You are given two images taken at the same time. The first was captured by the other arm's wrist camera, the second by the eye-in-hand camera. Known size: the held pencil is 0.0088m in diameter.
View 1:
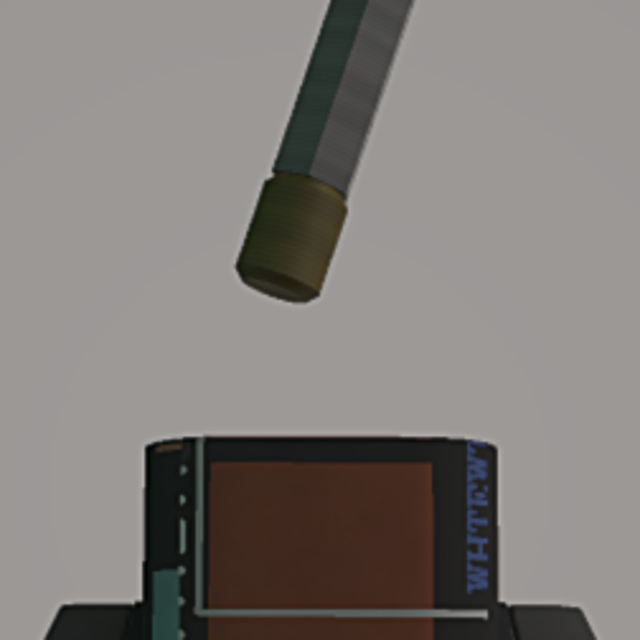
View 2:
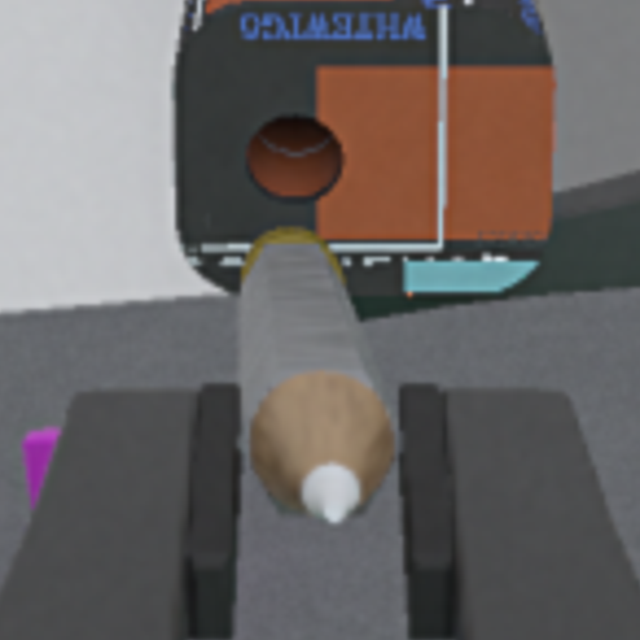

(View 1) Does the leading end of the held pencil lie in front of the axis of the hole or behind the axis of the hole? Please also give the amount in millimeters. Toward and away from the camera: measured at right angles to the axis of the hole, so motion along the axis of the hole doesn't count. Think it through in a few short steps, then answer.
View 1: leading end at [273, 291], hole at [315, 471]
View 2: leading end at [290, 275], hole at [294, 160]
Let g be the gap along the axis, d the offset away from view 1's camera, and s the offset to the right in view 1
s ≈ -4.2 mm
In view 1 it looks 17.8 mm out along the axis: 0.99 g - 0.12 d = 17.8
In view 2 it looks -0.1 mm across the axis (right is positive): -1.0 d - 0.05 s = -0.1
Solving: g = 18.0 mm, d = 0.3 mm
Answer: 0.3 mm behind
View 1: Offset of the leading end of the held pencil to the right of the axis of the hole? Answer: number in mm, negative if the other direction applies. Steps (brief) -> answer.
Leading end at [273, 291], hole at [315, 471]
Gap along the axis ≈ 17.9 mm
Pushed straight in, it lands at [272, 472]
Its miss has a component of 43.1 px to the left
Scale that way ≈ 10.32 px/mm
Offset = 43.1 / 10.32 = 4.2 mm
Answer: -4.2
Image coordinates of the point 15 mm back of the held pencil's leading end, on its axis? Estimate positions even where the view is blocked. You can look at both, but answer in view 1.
[322, 149]
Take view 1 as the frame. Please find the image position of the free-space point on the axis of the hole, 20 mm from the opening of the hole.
[316, 269]
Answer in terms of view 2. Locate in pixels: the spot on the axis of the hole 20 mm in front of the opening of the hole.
[292, 241]
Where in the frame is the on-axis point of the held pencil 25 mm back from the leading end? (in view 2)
[295, 306]
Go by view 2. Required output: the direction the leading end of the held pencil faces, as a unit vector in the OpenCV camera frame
[-0.02, -0.04, 1.00]
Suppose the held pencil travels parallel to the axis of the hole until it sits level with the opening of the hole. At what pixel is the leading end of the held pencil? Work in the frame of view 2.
[292, 200]
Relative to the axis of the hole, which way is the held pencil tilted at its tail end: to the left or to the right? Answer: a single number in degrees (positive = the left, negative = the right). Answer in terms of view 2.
-1
